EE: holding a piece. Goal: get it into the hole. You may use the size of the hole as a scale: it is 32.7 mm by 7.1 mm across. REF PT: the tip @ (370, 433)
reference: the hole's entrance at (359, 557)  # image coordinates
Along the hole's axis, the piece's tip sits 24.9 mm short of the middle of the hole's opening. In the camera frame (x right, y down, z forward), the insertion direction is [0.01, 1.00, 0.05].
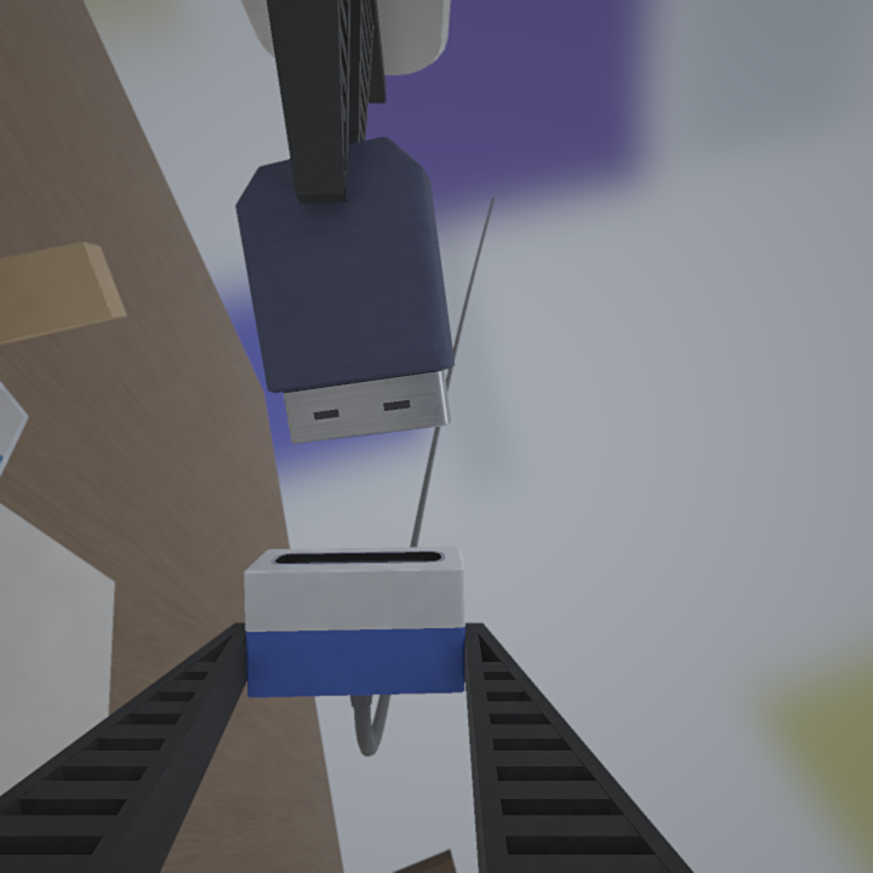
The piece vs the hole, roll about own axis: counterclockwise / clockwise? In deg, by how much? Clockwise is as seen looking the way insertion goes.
clockwise, 13°
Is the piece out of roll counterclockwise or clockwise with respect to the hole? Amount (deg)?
clockwise, 13°
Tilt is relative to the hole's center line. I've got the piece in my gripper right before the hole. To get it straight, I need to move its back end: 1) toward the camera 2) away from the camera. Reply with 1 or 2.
2
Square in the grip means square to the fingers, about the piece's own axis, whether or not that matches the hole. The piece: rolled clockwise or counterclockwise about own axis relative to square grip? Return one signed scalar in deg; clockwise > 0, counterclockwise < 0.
13
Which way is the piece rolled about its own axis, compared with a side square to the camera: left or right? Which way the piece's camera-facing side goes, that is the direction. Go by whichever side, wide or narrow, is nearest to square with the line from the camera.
left
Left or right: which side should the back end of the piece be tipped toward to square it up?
Right
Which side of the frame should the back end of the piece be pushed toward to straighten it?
Right
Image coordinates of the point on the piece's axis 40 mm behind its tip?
(338, 224)
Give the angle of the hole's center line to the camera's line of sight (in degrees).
74°
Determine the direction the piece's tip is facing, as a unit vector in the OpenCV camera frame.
[0.14, 0.98, 0.11]
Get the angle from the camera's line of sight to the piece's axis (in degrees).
85°
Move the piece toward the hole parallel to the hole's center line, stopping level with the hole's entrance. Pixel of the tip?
(372, 557)
